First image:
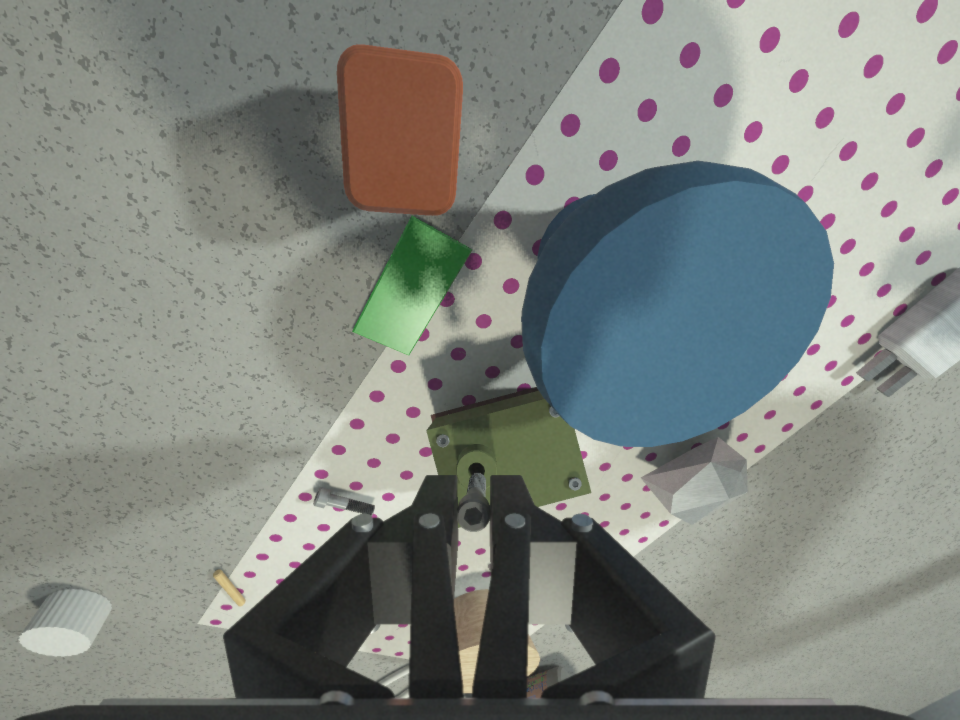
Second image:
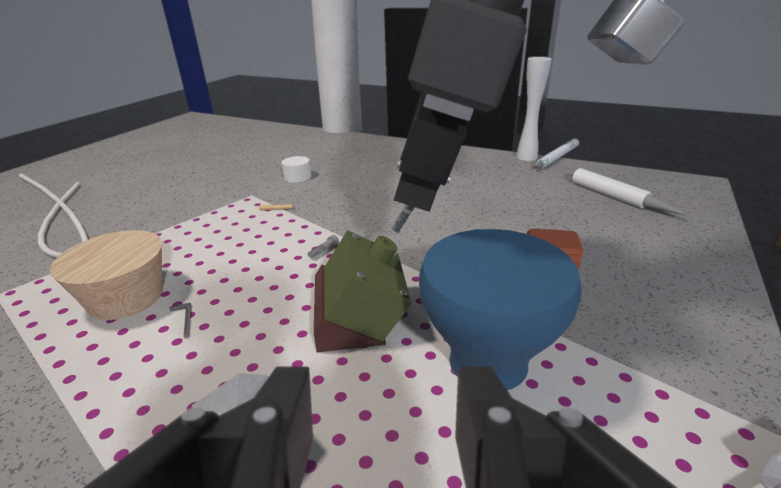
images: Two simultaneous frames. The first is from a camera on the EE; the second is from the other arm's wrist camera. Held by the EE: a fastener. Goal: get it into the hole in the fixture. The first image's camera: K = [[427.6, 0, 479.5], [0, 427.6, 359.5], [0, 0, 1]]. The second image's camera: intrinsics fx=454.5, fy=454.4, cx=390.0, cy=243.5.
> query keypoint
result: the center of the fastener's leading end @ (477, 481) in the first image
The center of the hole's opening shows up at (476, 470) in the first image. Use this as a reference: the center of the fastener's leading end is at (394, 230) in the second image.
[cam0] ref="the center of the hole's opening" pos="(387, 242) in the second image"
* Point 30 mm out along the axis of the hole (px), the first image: (474, 498)
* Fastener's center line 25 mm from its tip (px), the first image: (474, 509)
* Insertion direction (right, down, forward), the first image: [0.01, -0.01, 1.00]
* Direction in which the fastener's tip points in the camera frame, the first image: [0.04, -0.04, 1.00]
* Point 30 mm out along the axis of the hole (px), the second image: (412, 205)
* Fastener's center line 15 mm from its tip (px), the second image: (406, 211)
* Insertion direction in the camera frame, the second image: [-0.52, 0.77, 0.38]
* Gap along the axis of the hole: 1.00 cm
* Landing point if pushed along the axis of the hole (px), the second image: (386, 242)
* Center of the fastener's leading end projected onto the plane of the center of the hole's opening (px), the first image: (478, 473)
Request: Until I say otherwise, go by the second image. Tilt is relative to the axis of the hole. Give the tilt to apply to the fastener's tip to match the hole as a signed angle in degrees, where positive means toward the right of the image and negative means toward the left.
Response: -2°
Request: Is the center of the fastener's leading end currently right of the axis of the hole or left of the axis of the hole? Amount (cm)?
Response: Left, 0.07 cm
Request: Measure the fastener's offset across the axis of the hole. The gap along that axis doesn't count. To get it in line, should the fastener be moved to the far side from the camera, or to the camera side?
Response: To the far side from the camera, 0.7 mm.
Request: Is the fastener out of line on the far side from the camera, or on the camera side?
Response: On the camera side, 0.7 mm.
